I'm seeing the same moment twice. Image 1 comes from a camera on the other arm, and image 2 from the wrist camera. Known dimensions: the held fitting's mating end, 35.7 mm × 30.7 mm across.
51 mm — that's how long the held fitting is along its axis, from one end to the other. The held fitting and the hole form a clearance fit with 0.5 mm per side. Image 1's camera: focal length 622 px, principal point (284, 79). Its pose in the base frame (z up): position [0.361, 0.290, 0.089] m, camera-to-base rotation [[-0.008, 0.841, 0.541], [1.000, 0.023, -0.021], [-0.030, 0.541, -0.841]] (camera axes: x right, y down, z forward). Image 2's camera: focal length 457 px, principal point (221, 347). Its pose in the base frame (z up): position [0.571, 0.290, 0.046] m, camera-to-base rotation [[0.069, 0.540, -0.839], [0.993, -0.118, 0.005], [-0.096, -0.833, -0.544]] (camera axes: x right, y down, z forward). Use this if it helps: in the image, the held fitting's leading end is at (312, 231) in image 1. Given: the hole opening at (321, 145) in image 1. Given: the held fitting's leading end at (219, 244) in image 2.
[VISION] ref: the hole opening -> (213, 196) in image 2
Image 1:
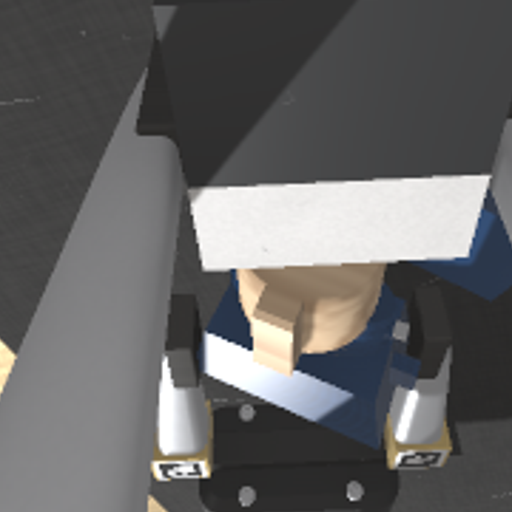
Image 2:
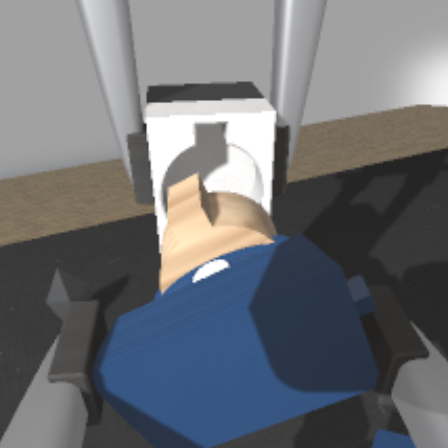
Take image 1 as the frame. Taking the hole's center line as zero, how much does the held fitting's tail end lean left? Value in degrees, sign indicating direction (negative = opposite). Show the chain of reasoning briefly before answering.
Leading end at (312, 231)
50 mm back along its center line: (304, 347)
If it were straight, that would be at (311, 351)
The difference has a component of 7.0 px left
At about 3.98 px/mm, that's 7.0 / 3.98 = 1.8 mm
Its tail end leans asin(1.8 / 50) = 2° that way, so its leading end points right
Final answer: +2
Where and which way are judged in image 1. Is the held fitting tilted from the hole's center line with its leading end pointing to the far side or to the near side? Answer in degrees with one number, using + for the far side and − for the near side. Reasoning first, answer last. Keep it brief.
Leading end at (312, 231)
50 mm back along its center line: (304, 347)
If it were straight, that would be at (311, 351)
The difference has a component of 4.5 px to the far side
At about 3.87 px/mm, that's 4.5 / 3.87 = 1.2 mm
Its tail end leans asin(1.2 / 50) = 1° that way, so its leading end points to the near side
Final answer: -1
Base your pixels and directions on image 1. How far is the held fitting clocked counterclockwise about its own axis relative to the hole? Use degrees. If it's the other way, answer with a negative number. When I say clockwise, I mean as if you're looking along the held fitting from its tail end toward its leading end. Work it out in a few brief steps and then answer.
Across its leading end, its midline runs from (246, 208) to (382, 256)
Matched to the hole, that would run from (239, 233) to (384, 229)
So it's rolled about 25° counterclockwise
Final answer: +25
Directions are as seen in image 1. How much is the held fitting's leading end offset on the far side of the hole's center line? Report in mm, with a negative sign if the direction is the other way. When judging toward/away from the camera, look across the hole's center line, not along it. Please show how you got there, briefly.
Image 1: leading end at (312, 231), hole at (321, 145)
Image 2: leading end at (219, 244), hole at (213, 196)
Let g be the gap along the axis, d the offset away from image 1's camera, and s the offset to the right in image 1
s ≈ -1.5 mm
In image 1 it looks 17.2 mm out along the axis: 0.69 g - 0.72 d - 0.01 s = 17.2
In image 2 it looks 12.2 mm out along the axis: 0.38 g + 0.92 d + 0.11 s = 12.2
Solving: g = 27.2 mm, d = 2.2 mm
Final answer: +2.2
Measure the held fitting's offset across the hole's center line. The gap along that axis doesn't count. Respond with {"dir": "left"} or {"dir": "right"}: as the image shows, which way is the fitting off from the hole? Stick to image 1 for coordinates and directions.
{"dir": "left"}
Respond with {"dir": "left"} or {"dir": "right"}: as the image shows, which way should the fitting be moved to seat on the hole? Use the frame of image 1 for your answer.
{"dir": "right"}
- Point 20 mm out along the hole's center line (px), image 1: (320, 218)
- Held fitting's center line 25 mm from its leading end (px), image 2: (227, 298)
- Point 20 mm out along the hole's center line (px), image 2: (220, 224)
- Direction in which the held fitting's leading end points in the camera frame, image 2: [-0.08, -0.66, 0.75]
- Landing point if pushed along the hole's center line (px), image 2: (210, 204)
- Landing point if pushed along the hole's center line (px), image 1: (312, 135)
